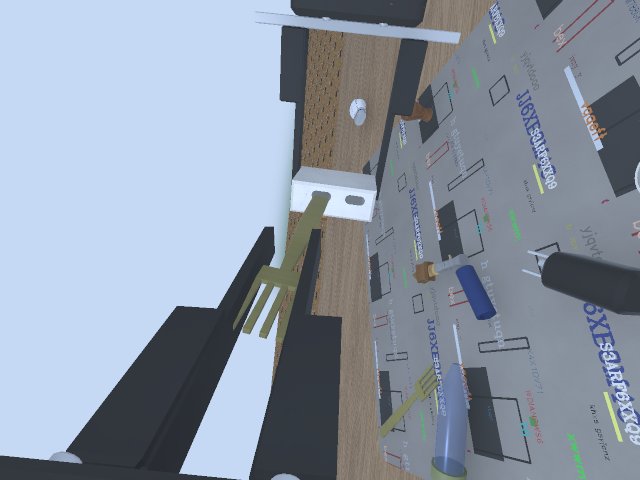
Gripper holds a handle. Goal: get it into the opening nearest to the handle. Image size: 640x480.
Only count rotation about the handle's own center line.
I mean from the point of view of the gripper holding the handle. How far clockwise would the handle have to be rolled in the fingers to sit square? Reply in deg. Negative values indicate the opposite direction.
-9.6

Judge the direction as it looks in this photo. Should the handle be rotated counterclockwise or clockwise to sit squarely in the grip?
Counterclockwise
